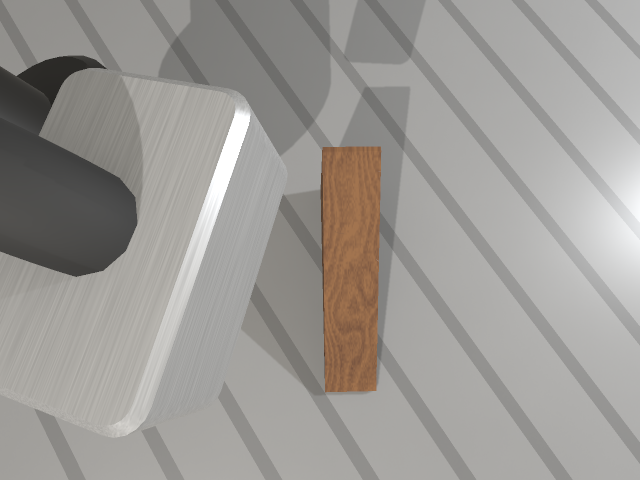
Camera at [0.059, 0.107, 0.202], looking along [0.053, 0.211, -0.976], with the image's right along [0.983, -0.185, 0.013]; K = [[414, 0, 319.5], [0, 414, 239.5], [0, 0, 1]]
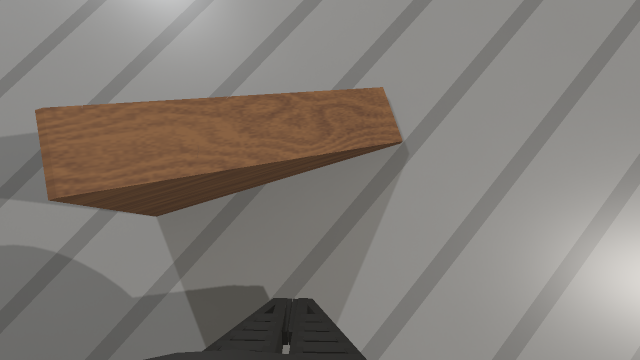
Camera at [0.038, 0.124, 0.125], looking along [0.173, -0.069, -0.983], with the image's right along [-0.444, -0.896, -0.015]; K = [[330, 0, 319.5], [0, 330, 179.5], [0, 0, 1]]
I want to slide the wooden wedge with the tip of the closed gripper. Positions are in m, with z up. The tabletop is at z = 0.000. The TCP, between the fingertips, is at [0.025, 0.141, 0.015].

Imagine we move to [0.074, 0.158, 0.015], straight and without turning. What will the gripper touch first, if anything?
The wooden wedge

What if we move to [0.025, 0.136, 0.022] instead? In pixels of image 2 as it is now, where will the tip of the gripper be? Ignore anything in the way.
[308, 300]

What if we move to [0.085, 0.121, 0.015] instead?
[272, 117]
